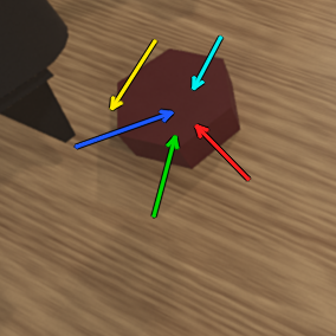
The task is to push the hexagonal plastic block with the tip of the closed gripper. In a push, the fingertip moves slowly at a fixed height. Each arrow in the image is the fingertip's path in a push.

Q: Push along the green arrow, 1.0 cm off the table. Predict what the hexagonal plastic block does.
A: It slides along with almost no turn.
